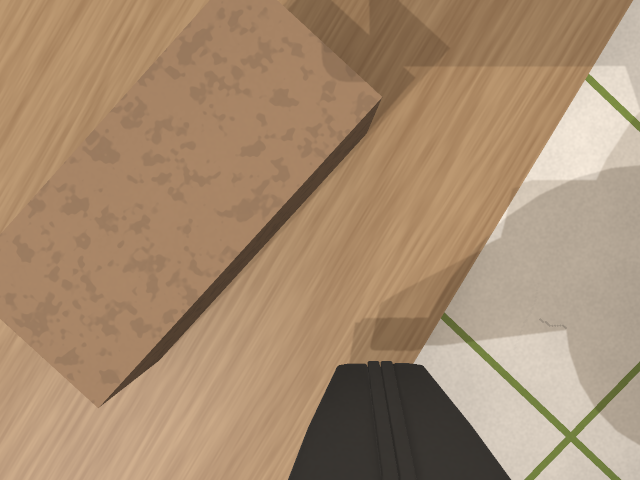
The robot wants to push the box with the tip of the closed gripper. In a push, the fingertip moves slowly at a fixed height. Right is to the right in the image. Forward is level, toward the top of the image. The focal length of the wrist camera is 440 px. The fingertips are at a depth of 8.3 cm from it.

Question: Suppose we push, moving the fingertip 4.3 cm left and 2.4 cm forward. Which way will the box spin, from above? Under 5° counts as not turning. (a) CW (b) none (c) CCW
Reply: a

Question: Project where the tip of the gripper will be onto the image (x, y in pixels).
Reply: (153, 250)

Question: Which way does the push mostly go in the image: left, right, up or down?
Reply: left

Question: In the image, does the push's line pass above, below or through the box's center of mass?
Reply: Below it
